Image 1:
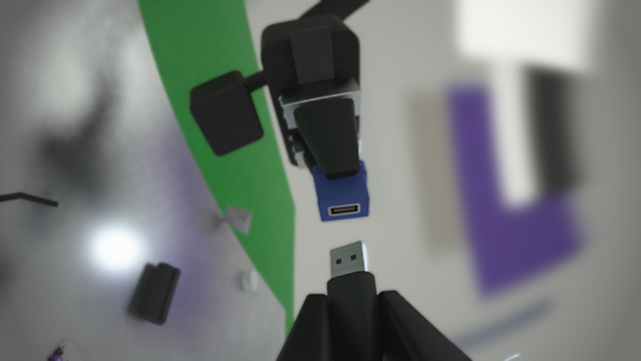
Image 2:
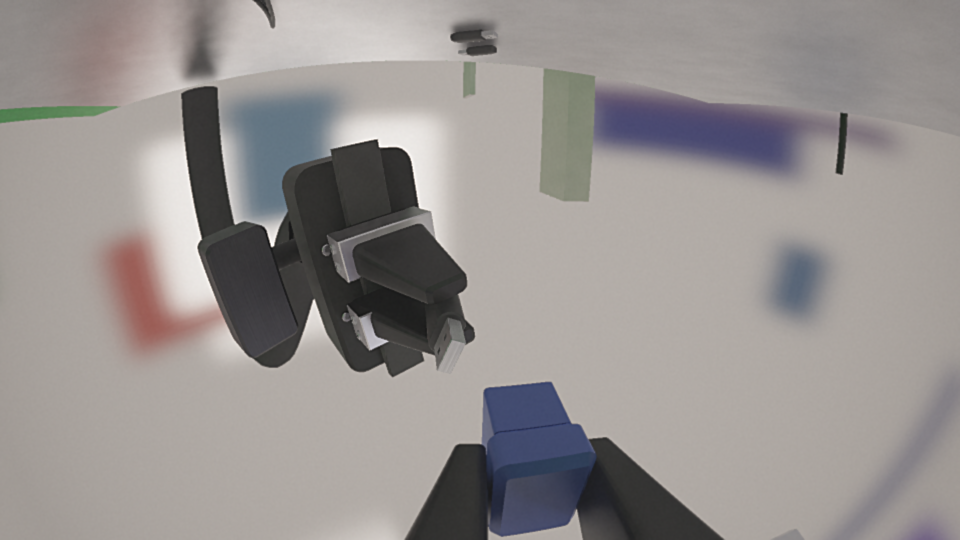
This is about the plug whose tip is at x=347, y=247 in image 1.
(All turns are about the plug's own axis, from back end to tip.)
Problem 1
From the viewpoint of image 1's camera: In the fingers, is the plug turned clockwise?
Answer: No
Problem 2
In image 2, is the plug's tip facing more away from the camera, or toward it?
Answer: Toward
